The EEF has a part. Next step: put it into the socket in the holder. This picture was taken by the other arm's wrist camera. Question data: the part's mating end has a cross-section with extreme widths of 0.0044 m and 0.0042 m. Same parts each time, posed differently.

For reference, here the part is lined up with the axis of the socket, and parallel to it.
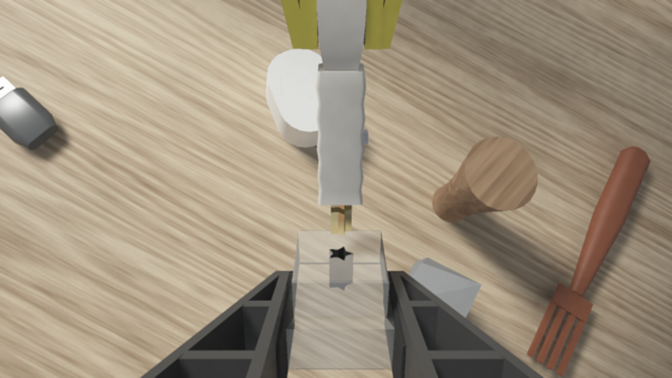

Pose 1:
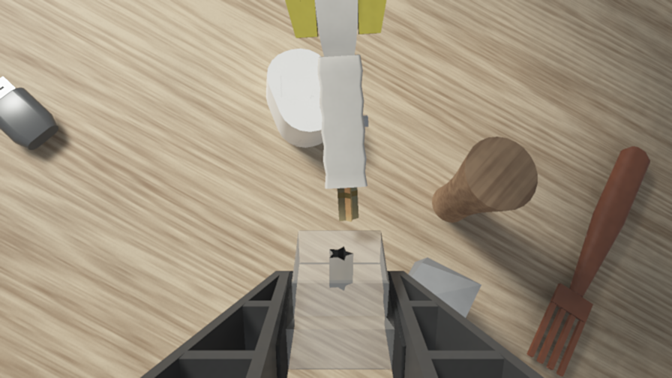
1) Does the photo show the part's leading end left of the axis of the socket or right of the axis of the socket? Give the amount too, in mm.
1.6 mm right
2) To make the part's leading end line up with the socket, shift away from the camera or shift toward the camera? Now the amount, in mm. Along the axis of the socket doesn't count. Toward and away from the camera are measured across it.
4.2 mm toward
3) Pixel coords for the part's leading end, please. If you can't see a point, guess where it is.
(347, 218)
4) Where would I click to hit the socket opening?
(340, 253)

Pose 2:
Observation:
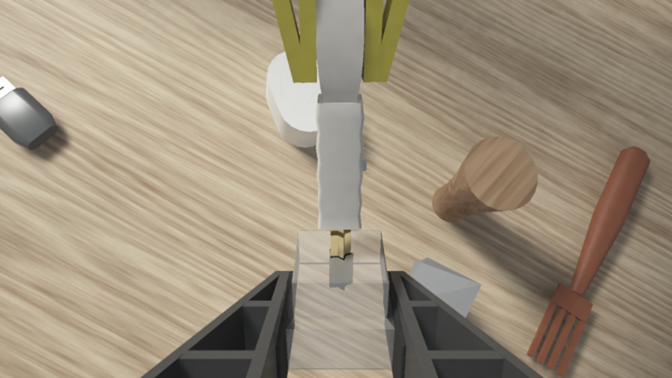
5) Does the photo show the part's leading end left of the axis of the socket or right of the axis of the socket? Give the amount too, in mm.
0.1 mm left
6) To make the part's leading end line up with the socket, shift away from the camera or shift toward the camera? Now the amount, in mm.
0.1 mm toward
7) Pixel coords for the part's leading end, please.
(339, 252)
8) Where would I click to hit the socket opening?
(340, 253)

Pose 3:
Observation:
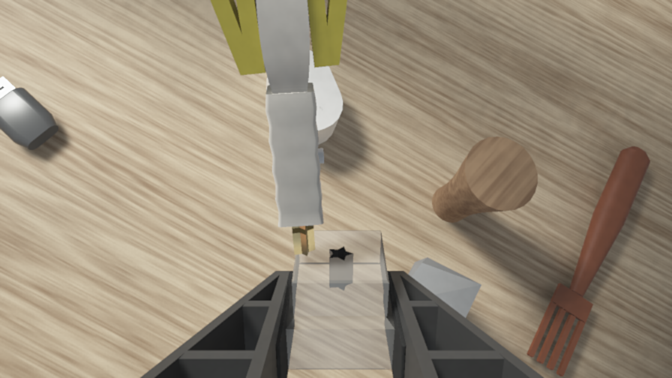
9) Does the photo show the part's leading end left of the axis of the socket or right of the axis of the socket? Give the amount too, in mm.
7.4 mm left
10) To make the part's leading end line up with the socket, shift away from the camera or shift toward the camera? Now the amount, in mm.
2.8 mm away
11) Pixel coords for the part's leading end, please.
(303, 250)
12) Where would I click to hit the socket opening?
(340, 253)

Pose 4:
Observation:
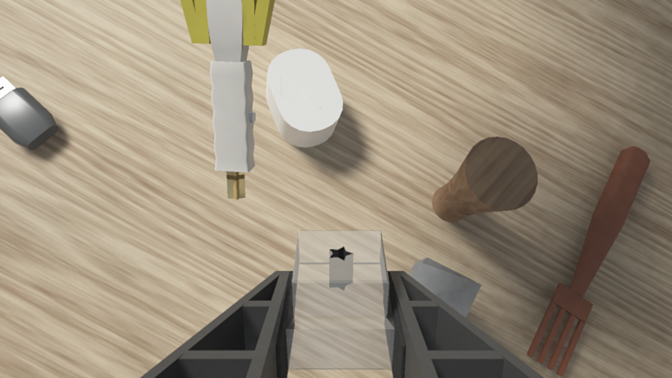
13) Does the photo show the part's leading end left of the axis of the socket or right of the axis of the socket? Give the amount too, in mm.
22.6 mm left
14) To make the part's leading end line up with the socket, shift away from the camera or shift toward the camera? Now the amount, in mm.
26.4 mm toward
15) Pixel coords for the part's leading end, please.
(236, 197)
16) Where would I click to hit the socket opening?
(340, 253)

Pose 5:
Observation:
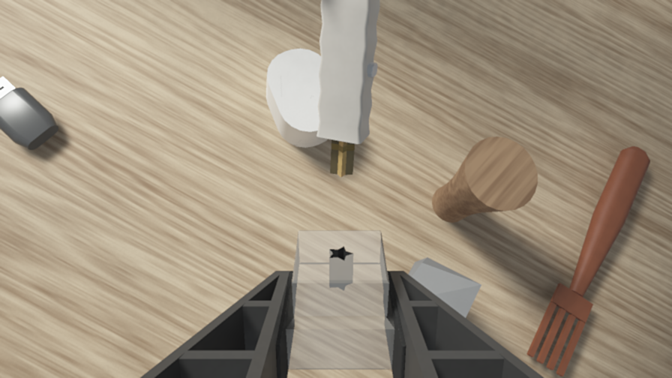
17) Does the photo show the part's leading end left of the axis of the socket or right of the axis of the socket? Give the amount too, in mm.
0.2 mm right
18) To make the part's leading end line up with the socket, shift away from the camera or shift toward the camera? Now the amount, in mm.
1.1 mm toward
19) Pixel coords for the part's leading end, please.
(341, 172)
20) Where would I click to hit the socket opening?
(340, 253)

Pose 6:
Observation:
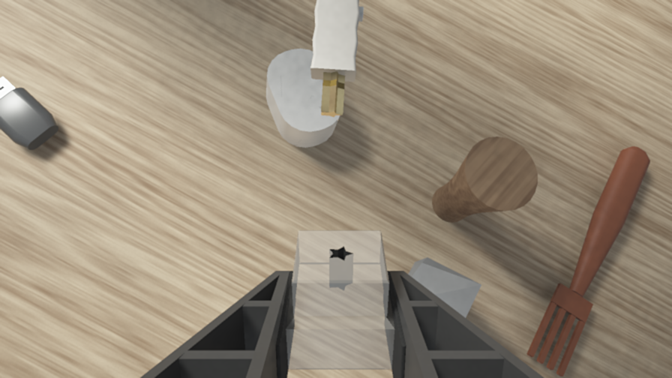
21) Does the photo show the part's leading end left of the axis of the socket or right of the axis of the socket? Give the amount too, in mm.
1.9 mm left
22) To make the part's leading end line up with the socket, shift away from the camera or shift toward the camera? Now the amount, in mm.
5.0 mm toward
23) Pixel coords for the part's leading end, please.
(330, 114)
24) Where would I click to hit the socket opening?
(340, 253)

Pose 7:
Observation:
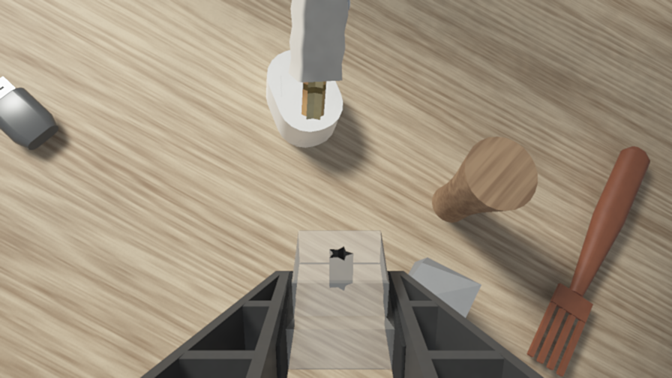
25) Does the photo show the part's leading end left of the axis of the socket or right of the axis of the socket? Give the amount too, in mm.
5.2 mm left
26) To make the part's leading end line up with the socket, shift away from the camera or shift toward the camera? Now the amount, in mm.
4.9 mm toward
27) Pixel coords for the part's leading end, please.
(312, 116)
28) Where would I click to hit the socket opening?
(340, 253)
